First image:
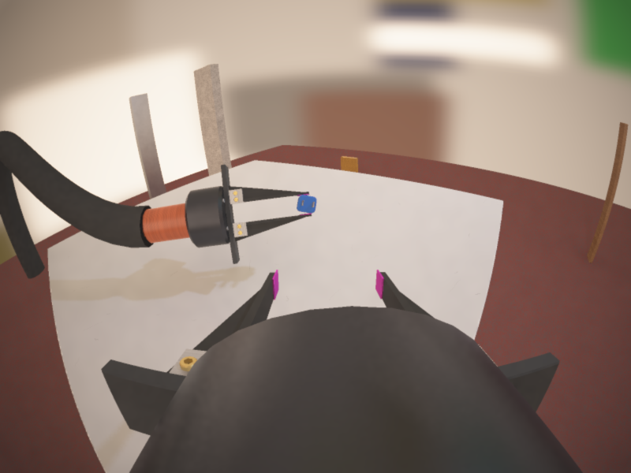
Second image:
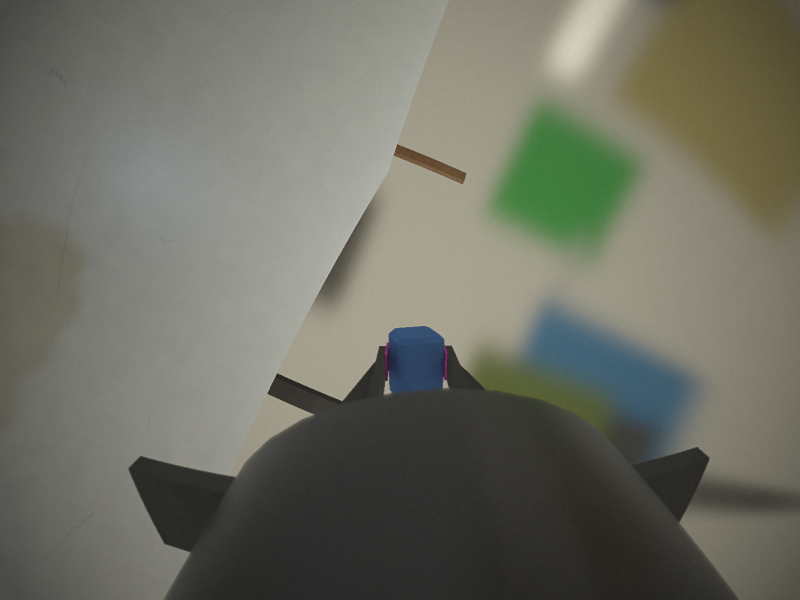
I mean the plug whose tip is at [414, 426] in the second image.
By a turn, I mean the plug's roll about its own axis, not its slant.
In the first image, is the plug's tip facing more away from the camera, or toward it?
Toward
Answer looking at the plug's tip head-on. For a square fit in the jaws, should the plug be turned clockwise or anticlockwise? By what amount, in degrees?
16 degrees anticlockwise
